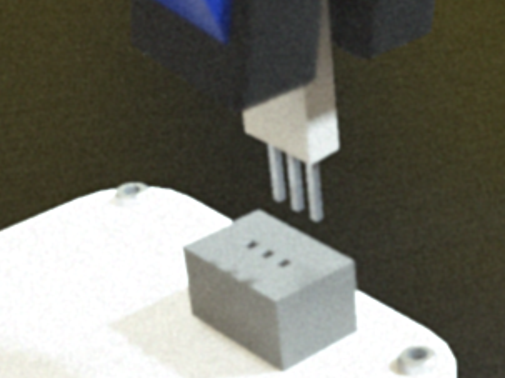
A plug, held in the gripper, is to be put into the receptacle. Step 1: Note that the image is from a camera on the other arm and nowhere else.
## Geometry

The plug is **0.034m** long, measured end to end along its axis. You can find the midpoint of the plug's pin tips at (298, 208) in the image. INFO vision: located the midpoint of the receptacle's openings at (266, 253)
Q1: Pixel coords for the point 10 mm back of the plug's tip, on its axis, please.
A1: (289, 118)

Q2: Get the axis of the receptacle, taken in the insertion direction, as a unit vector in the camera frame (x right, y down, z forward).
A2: [0.00, 0.84, 0.54]

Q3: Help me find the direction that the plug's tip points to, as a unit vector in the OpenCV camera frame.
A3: [-0.01, 0.79, 0.62]

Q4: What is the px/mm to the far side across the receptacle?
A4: 5.2

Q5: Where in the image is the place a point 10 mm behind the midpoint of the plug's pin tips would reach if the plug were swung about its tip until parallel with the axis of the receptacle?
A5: (289, 113)

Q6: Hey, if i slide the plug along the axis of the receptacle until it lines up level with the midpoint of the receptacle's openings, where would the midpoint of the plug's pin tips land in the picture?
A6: (303, 264)

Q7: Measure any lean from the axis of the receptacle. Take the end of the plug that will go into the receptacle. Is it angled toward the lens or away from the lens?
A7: Away from the lens

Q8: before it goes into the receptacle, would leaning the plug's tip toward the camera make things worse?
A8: no

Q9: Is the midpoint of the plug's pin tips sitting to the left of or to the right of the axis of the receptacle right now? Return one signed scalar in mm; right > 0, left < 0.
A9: 3.5

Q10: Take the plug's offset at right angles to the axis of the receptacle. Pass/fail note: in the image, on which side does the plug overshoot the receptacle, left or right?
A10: Right

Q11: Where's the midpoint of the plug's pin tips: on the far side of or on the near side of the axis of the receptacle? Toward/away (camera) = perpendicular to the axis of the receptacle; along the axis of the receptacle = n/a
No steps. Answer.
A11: Near side
